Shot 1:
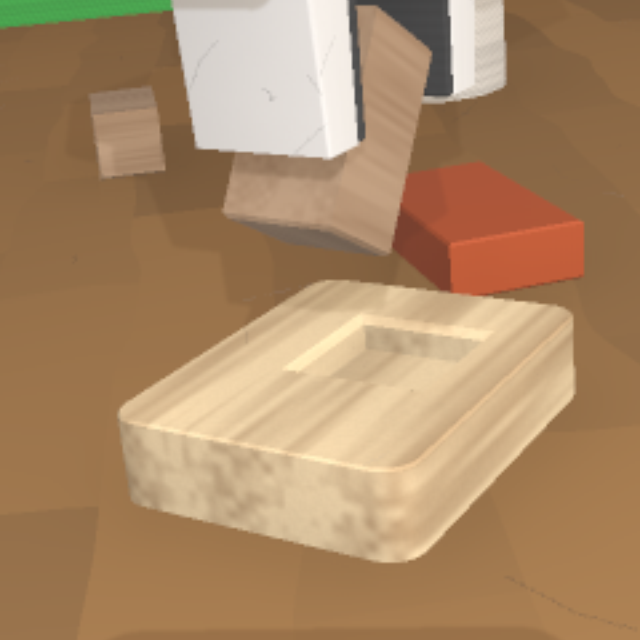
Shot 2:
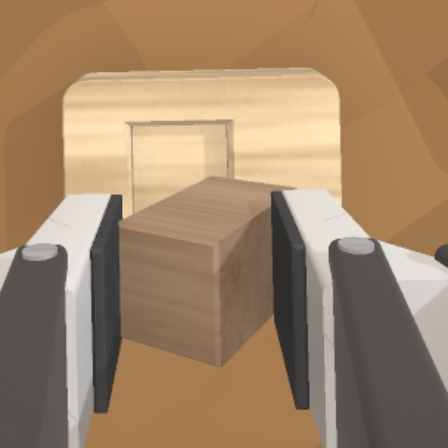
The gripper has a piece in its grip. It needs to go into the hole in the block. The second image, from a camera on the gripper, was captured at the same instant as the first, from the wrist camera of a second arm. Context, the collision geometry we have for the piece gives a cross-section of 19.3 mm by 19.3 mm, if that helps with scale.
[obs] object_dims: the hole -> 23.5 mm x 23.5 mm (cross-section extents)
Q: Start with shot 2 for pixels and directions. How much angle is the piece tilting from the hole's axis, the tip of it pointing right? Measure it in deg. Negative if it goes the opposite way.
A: +30
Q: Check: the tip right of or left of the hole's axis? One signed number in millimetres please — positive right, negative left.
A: +15
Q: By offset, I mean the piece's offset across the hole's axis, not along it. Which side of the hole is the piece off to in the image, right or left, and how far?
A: Right, 15 mm
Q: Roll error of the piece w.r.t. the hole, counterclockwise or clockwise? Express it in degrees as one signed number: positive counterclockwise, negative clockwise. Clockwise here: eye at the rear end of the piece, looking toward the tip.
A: 0
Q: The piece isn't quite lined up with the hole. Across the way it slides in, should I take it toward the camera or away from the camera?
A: toward
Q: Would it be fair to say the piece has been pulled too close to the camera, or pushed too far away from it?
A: pushed
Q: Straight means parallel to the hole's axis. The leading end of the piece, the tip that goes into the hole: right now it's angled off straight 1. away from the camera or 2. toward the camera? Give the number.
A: 1
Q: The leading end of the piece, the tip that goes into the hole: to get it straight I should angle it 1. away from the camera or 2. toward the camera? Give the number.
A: 2
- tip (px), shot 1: [306, 237]
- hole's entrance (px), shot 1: [389, 349]
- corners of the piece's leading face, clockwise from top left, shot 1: [227, 218], [328, 231], [383, 256], [287, 243]
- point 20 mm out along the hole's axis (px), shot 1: [381, 236]
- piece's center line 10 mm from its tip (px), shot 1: [320, 174]
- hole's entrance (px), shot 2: [179, 175]
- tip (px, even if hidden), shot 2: [255, 228]
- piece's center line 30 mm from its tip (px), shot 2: [178, 283]
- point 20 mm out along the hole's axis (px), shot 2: [178, 202]
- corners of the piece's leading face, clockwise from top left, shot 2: [215, 178], [295, 190], [297, 281], [217, 264]
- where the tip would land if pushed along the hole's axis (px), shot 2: [245, 190]
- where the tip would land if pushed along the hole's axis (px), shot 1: [320, 382]
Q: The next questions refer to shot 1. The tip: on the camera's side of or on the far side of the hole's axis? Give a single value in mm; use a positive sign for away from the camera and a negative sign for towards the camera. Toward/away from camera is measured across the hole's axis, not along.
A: -11
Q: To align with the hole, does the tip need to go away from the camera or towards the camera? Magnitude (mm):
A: away, 11 mm
